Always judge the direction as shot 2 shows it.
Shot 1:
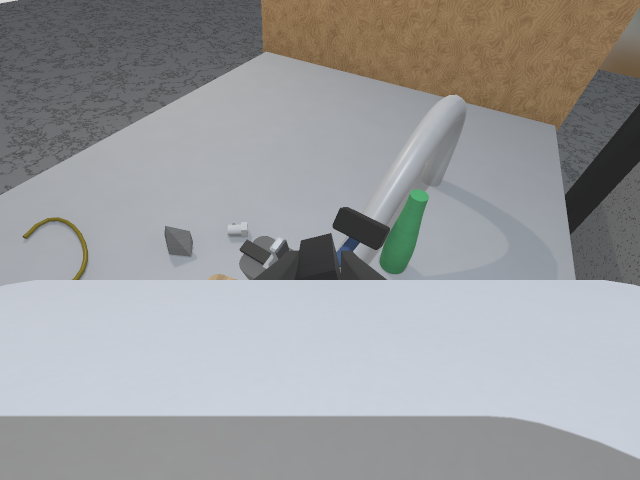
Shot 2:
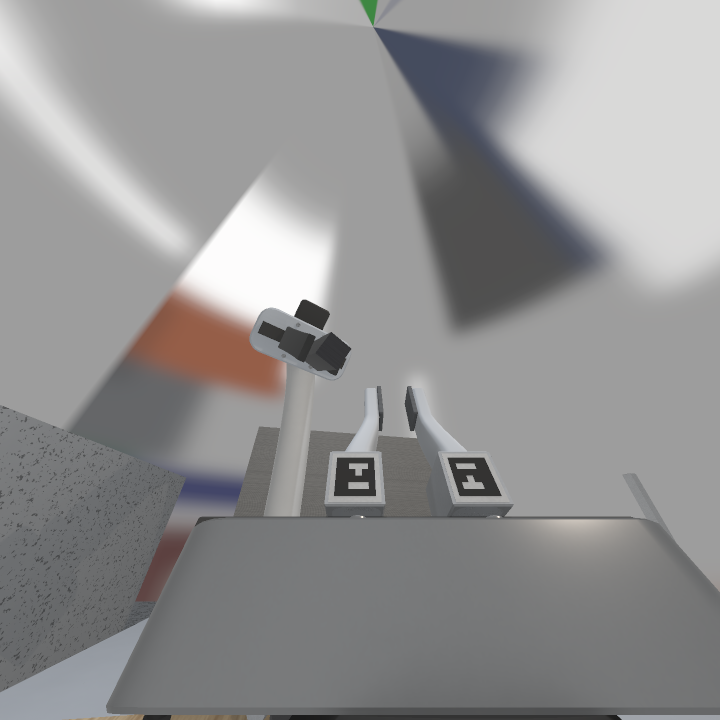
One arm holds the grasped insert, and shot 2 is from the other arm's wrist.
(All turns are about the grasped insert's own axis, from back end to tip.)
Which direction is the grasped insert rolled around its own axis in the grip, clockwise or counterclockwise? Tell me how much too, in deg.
14° clockwise
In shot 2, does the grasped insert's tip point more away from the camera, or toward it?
toward
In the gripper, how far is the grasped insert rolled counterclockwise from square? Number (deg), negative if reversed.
-14
